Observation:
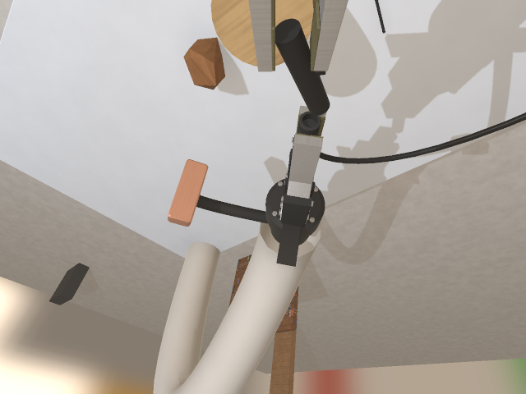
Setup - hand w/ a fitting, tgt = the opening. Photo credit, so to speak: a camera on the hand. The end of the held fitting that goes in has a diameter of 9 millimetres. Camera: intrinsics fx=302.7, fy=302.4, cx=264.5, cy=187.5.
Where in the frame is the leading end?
(321, 111)
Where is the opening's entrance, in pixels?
(310, 120)
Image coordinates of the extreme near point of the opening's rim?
(308, 127)
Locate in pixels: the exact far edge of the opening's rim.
(311, 113)
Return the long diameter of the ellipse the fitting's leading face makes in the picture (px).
11
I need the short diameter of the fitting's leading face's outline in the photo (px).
9
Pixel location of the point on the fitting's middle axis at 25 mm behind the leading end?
(311, 87)
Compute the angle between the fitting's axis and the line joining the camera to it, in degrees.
35
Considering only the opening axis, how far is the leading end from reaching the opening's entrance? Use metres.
0.003 m
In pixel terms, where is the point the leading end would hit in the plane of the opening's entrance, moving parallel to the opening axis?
(320, 114)
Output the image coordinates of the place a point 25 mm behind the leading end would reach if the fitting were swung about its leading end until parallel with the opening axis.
(328, 85)
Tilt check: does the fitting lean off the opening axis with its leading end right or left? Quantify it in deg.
21° right
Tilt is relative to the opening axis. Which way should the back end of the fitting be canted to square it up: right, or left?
It should be canted right.
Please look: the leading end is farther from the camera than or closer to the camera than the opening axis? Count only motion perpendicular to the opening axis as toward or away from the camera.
farther
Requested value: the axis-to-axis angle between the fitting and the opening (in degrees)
21
